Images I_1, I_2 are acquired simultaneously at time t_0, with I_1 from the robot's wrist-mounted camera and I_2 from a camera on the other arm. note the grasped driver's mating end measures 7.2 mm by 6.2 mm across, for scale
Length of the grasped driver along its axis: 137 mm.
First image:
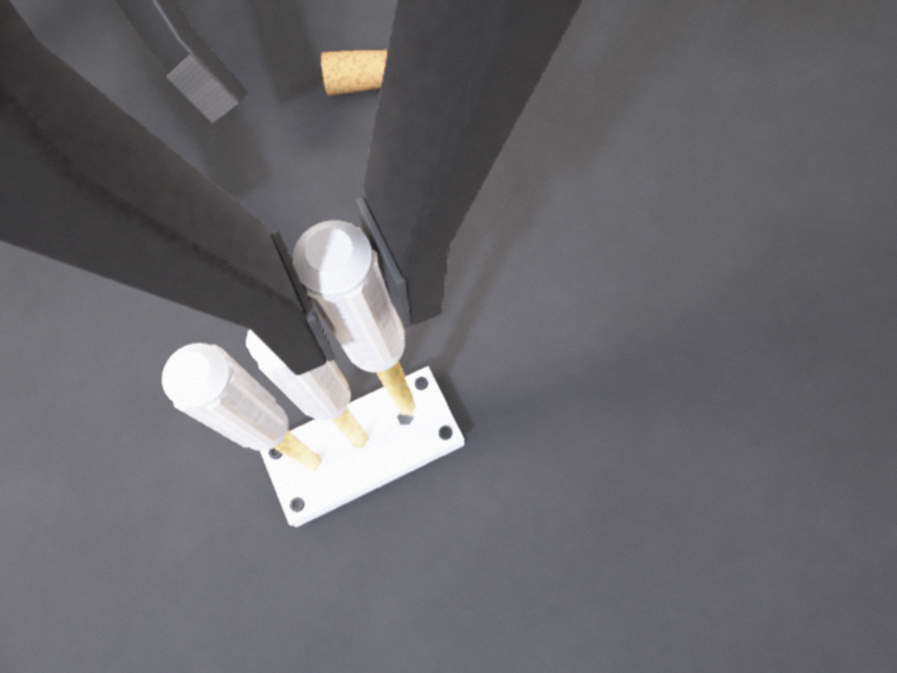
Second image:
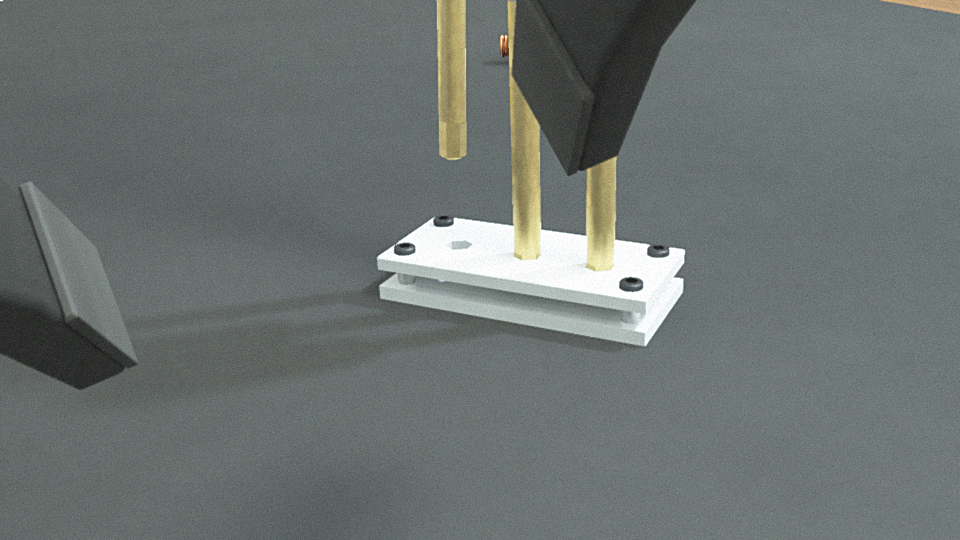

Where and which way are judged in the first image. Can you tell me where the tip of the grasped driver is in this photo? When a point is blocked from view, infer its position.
[407, 406]

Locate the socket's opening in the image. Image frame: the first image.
[405, 417]

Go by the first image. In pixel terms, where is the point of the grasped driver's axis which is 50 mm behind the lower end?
[389, 371]

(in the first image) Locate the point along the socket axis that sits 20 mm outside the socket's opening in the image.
[401, 405]

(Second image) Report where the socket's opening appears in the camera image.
[459, 245]

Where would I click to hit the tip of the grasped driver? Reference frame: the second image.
[452, 156]

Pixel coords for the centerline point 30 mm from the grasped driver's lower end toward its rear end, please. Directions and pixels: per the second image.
[451, 43]

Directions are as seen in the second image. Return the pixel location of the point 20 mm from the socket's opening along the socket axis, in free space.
[456, 175]

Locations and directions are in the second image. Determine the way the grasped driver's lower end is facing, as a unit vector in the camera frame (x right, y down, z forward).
[0.00, 0.92, 0.39]

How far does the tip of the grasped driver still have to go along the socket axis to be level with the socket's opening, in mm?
24.4 mm

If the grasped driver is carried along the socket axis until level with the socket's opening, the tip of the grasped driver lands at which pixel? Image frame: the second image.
[457, 241]

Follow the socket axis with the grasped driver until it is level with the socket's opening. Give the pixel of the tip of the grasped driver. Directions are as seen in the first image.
[412, 420]

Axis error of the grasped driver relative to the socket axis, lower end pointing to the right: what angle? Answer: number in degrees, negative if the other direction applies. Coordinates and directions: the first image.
1

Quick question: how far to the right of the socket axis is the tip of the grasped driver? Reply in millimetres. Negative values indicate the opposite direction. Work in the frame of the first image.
2.7

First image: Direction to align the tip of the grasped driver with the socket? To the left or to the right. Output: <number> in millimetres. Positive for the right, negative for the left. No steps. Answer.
-2.7

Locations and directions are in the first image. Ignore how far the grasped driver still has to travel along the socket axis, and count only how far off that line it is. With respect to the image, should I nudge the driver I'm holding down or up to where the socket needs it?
up

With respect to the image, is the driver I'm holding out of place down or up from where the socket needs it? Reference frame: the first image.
down

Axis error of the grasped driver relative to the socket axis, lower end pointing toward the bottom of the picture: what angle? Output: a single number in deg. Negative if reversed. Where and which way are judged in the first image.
-1

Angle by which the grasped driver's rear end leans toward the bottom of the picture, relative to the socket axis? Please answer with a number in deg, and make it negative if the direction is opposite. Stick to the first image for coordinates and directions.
1
